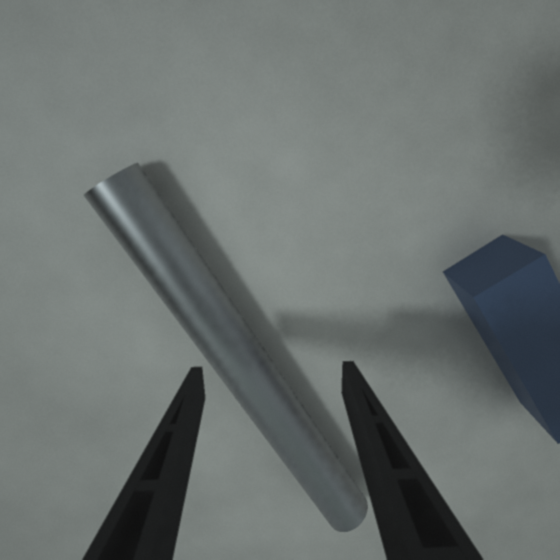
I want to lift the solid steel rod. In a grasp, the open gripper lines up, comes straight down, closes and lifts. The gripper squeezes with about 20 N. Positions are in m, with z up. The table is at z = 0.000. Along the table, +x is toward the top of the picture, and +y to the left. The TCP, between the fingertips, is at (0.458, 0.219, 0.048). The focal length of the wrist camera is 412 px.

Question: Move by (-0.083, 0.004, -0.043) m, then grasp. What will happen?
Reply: A finger hits the solid steel rod on the way in.

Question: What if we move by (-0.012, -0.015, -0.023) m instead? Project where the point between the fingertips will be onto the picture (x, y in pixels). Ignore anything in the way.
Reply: (311, 371)
